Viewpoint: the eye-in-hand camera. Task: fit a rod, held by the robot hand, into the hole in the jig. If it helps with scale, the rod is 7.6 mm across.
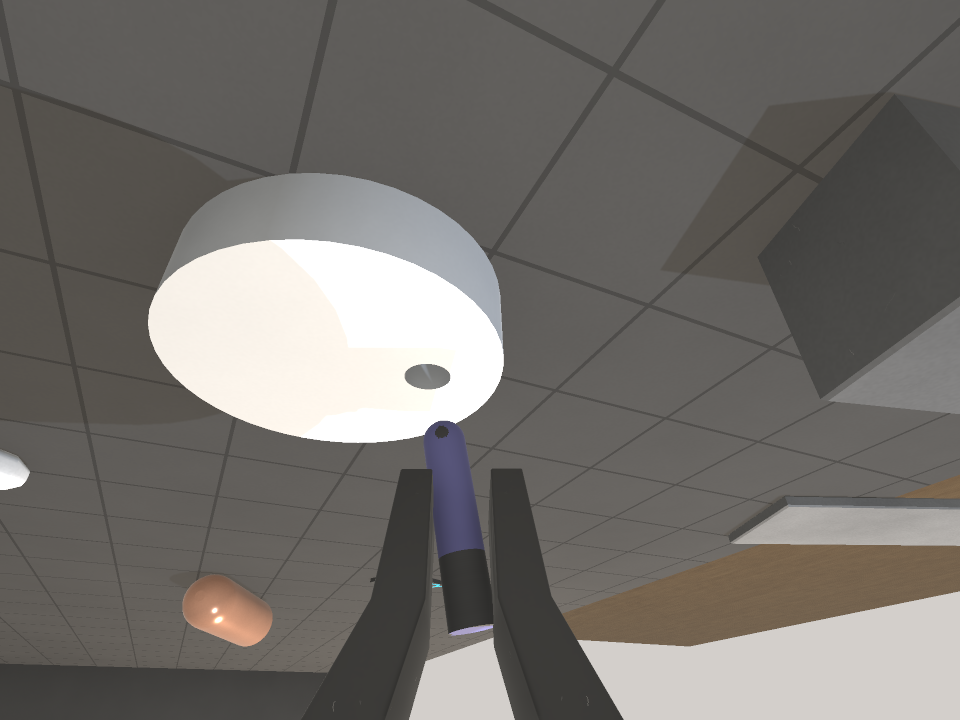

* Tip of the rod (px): (441, 423)
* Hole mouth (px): (427, 377)
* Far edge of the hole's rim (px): (427, 389)
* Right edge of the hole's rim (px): (450, 377)
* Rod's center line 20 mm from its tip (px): (458, 531)
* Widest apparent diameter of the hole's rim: 46 px
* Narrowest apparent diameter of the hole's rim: 25 px
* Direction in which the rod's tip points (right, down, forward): [-0.17, -0.83, 0.53]
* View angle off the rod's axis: 64°
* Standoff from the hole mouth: 9 mm
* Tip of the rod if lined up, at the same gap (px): (425, 420)
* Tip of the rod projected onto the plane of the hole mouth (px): (442, 379)
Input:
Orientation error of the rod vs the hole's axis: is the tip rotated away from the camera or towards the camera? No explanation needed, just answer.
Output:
Towards
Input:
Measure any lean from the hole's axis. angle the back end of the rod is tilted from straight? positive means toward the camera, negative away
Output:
-2°
